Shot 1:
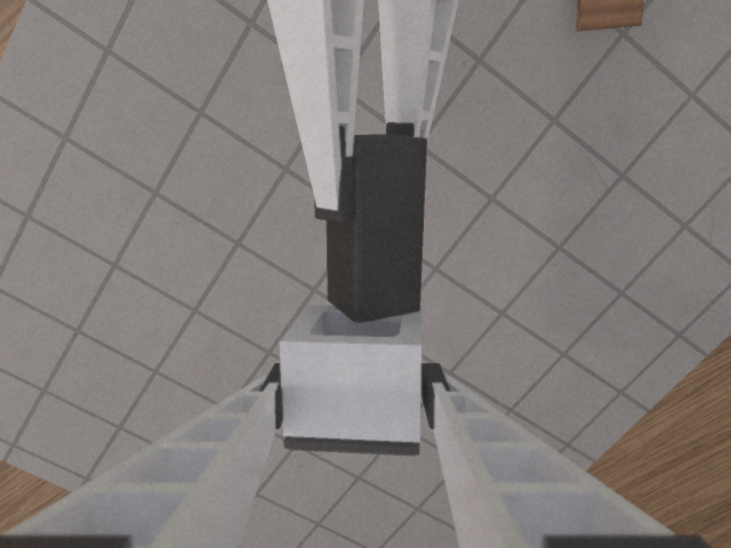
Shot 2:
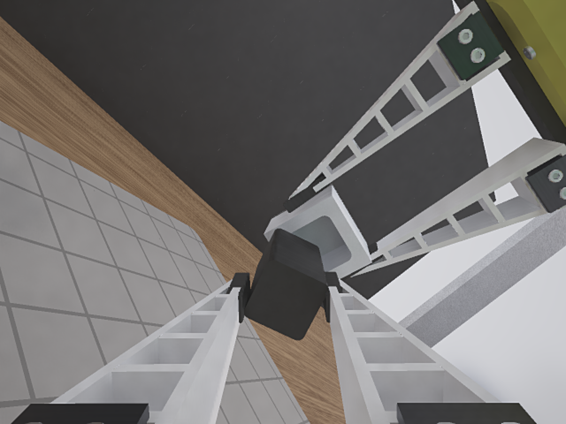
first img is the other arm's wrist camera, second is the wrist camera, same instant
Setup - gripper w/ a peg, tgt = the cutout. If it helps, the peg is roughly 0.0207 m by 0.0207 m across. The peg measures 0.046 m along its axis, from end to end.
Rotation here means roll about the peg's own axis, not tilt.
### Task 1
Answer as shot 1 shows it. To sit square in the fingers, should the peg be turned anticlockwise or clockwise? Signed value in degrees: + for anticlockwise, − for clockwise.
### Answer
+27
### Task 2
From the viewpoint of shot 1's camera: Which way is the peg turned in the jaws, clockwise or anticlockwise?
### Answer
clockwise
